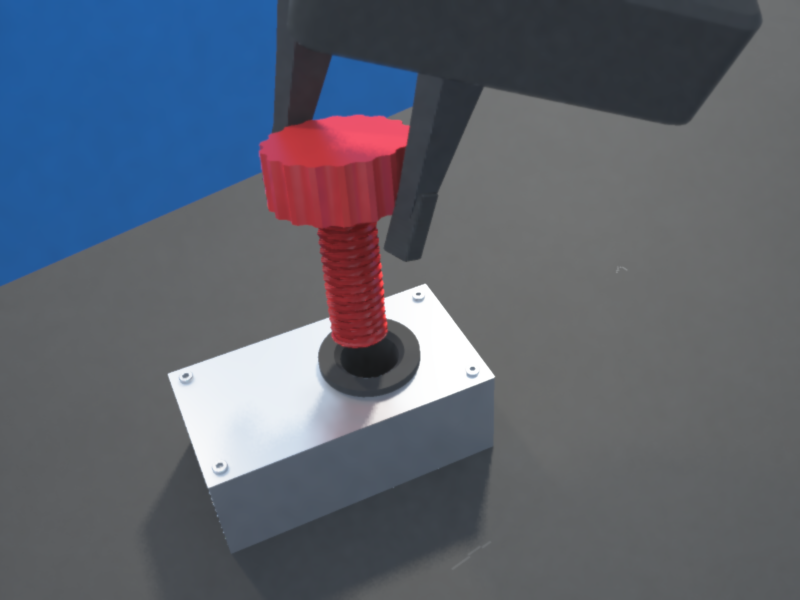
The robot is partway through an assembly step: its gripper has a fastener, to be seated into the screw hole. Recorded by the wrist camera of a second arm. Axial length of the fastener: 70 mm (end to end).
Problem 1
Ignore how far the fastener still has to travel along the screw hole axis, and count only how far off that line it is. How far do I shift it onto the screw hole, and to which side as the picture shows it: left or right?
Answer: 2.4 mm to the right

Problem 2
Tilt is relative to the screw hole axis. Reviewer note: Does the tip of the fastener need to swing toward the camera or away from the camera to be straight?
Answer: The tip needs to swing 13.3° away from the camera.

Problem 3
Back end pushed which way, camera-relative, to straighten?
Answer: Toward the camera.

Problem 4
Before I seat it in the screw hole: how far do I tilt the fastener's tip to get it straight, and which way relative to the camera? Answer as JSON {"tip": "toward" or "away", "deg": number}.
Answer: {"tip": "away", "deg": 13.3}

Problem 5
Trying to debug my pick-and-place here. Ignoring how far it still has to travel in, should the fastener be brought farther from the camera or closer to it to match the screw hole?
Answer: Farther

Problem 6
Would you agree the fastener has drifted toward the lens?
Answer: Yes

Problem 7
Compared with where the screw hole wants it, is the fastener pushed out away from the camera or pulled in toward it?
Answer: Pulled in
